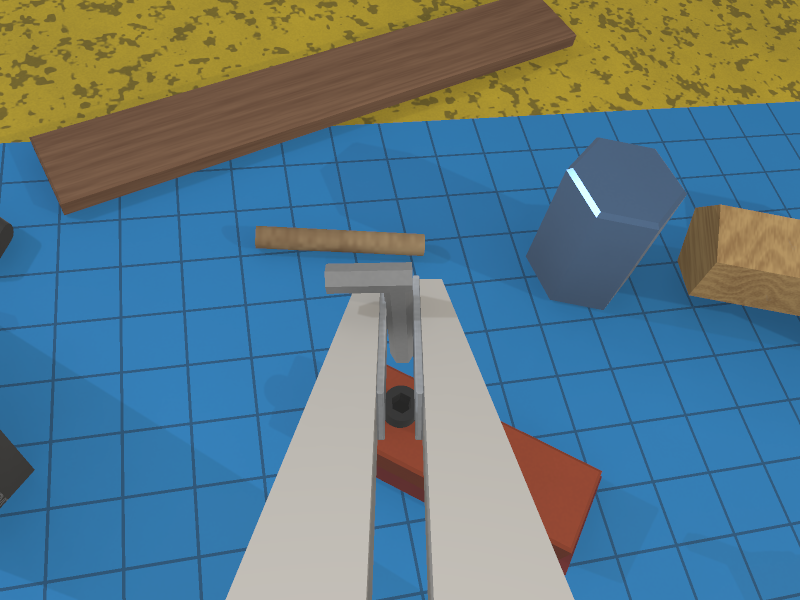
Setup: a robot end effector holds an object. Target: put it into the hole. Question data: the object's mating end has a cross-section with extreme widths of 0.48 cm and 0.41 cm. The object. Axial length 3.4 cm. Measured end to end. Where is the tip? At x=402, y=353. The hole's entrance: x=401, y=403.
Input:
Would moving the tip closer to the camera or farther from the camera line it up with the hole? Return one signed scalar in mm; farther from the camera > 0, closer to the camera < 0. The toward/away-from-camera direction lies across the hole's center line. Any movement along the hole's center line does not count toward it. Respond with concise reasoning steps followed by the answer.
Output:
Tip at x=402, y=353, hole at x=401, y=403
Gap along the axis ≈ 38.7 mm
Pushed straight in, it lands at x=389, y=413
Its miss has a component of 12.6 px closer to the camera
Scale that way ≈ 3.94 px/mm
Offset = 12.6 / 3.94 = 3.2 mm
=> 3.2

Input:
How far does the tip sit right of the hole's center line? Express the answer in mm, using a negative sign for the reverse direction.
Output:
-2.3

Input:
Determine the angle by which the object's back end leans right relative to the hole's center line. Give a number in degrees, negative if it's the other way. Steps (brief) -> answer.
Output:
Tip at x=402, y=353
30 mm back along its center line: x=397, y=283
If it were straight, that would be at x=417, y=283
The difference has a component of 19.6 px left
At about 6.22 px/mm, that's 19.6 / 6.22 = 3.2 mm
Its back end leans asin(3.2 / 30) = 6° that way, so its tip points right
=> -6
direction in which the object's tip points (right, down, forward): [0.03, 0.44, 0.90]
